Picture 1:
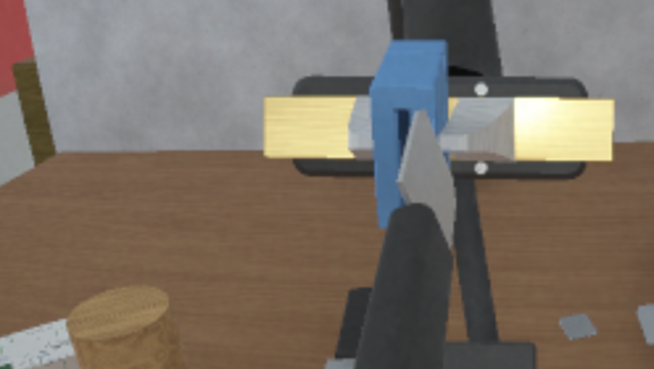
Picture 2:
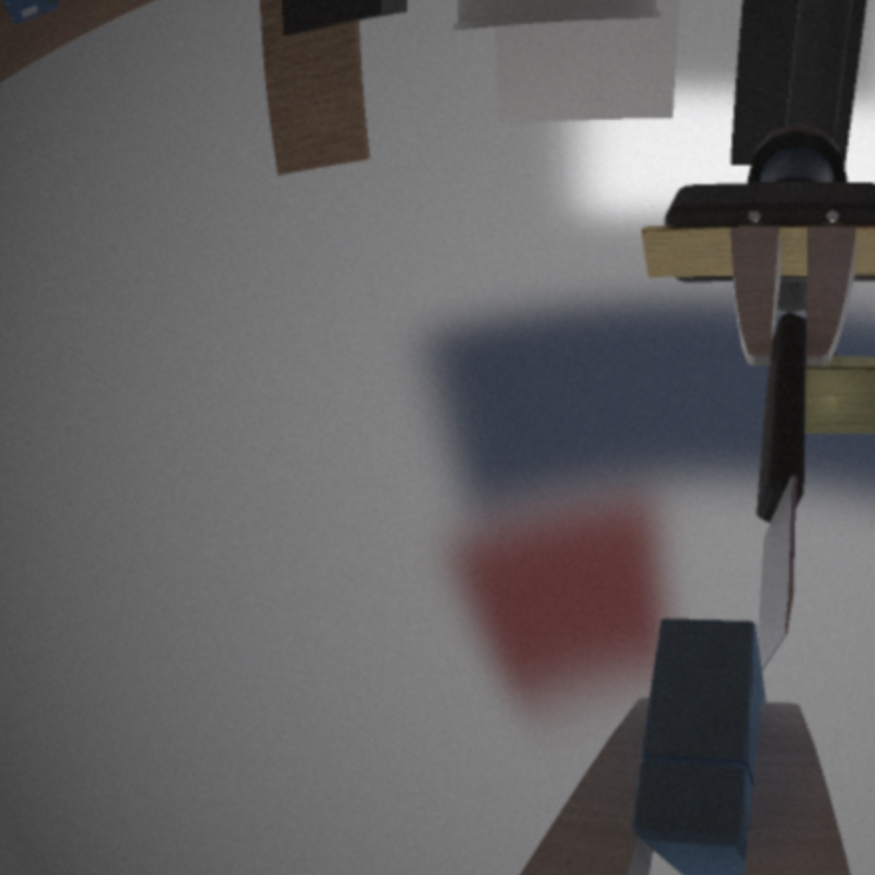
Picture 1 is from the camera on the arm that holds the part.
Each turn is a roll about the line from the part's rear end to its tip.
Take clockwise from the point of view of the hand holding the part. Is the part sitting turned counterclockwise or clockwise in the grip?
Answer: Counterclockwise
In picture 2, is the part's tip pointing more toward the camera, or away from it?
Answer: Toward
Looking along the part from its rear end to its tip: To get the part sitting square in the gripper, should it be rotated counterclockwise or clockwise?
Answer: Clockwise
